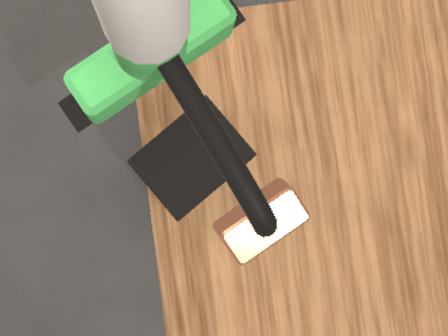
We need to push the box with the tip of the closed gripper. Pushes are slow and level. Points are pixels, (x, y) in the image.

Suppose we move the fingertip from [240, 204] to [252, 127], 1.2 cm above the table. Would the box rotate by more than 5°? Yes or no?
Yes
